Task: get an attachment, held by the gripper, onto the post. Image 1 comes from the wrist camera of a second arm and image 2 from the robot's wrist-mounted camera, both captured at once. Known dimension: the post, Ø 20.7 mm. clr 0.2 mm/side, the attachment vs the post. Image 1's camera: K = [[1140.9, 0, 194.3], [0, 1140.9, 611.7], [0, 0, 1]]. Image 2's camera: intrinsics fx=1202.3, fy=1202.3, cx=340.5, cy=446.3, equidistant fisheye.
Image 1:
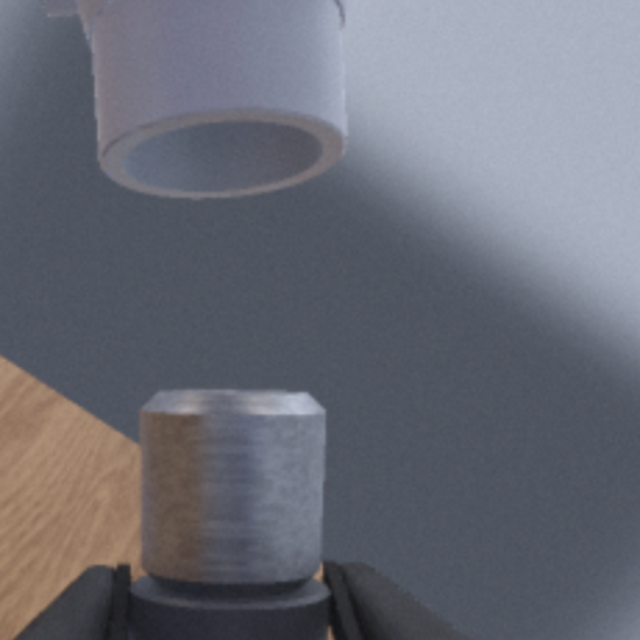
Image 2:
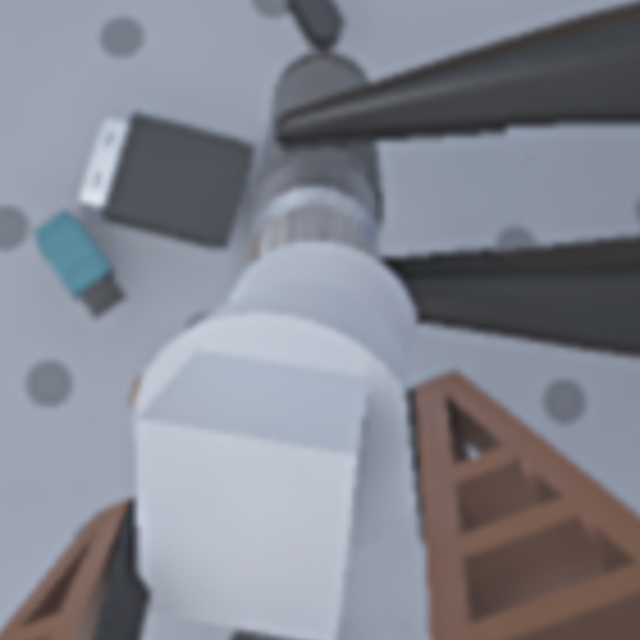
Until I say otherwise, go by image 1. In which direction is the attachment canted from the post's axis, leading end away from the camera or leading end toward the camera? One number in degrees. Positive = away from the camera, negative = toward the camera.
-10
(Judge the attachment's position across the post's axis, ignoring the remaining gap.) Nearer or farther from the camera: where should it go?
farther
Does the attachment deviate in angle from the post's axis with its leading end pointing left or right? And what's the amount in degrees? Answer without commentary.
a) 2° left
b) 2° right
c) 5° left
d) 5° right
d
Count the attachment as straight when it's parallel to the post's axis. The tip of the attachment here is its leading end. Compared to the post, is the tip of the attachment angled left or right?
Right.
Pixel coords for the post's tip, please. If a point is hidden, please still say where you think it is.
x=233, y=392
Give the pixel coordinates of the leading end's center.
x=223, y=159
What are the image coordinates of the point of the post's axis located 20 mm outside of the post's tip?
x=237, y=203
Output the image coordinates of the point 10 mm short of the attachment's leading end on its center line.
x=217, y=63
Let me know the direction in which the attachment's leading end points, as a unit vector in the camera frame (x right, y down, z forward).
[0.06, 1.00, 0.05]
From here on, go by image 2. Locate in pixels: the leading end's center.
x=323, y=327
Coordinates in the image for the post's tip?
x=314, y=254
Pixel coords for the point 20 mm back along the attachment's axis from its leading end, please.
x=293, y=403
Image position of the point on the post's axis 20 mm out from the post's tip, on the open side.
x=311, y=304
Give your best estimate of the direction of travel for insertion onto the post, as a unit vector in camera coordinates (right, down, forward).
[0.00, -0.49, 0.87]
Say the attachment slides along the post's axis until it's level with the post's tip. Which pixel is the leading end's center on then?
x=325, y=265
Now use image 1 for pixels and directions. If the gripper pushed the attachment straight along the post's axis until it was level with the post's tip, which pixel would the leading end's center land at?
x=219, y=392
